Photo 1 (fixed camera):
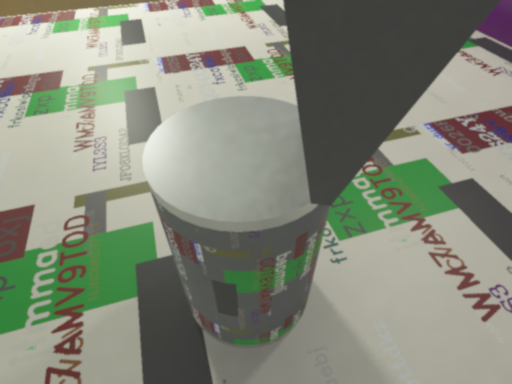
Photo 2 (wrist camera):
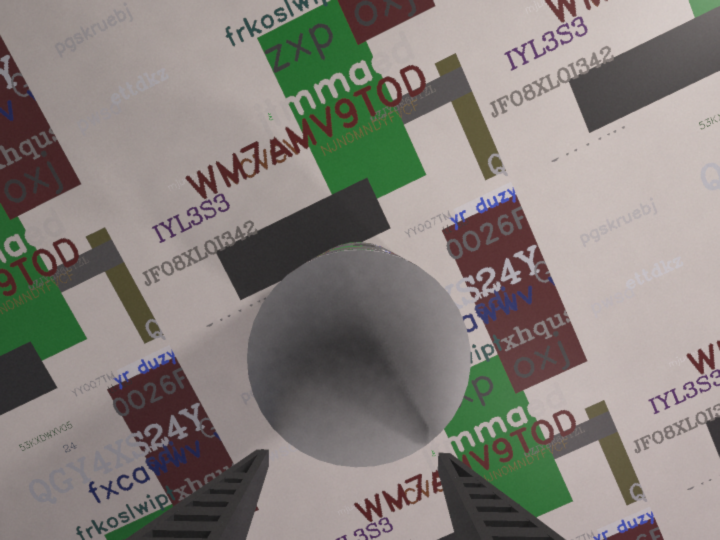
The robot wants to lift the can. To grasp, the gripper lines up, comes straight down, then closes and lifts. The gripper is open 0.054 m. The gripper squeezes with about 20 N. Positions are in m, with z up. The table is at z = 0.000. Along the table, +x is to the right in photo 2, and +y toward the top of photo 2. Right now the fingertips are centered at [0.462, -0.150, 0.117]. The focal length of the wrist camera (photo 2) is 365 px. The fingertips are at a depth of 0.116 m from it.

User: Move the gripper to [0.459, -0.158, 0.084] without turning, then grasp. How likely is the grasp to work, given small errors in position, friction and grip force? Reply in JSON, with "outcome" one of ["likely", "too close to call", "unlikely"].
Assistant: {"outcome": "unlikely"}

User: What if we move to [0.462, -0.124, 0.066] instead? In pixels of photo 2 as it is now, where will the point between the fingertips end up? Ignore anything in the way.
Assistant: [355, 335]

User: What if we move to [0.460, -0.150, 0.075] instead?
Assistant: [350, 400]
